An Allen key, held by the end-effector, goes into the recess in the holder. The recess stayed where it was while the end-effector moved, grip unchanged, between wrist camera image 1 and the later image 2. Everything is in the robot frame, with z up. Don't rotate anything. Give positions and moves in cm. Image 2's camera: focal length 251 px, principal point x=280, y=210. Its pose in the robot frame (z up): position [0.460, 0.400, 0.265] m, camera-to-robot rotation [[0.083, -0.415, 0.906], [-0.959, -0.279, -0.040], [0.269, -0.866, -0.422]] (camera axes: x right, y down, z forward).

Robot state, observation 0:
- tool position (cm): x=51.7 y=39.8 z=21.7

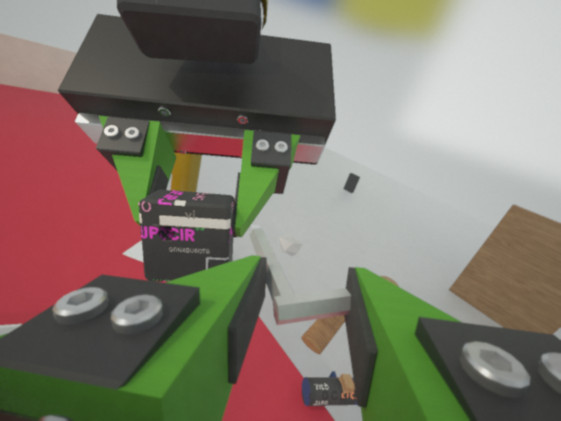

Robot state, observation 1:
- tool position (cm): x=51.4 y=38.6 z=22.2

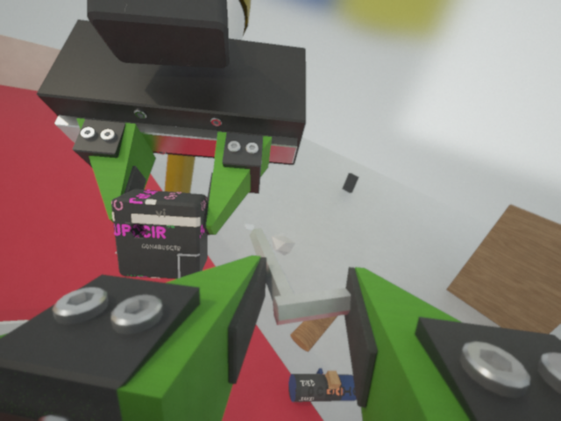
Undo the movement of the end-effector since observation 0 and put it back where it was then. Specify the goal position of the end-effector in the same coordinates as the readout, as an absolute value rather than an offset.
x=51.7 y=39.8 z=21.7
